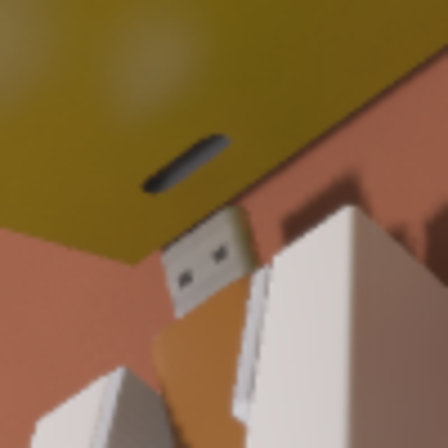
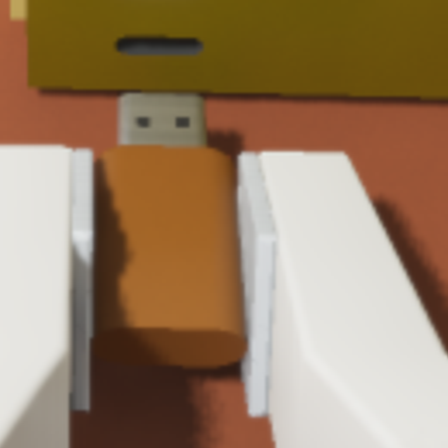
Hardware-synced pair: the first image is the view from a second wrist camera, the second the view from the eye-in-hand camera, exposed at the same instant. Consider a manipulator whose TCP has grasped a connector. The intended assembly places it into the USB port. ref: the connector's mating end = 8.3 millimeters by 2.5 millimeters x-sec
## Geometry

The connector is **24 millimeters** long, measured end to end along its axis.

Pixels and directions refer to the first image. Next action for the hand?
It's lined up and straight, so slide it straight in.
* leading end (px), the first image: [203, 232]
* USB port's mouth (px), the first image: [185, 164]
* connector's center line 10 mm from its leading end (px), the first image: [234, 349]
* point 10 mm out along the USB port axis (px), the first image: [214, 275]
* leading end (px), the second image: [161, 99]
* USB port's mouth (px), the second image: [159, 46]
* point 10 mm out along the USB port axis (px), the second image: [161, 133]
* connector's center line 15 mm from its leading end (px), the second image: [165, 245]
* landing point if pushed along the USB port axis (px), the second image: [159, 46]
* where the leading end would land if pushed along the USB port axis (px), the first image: [185, 164]
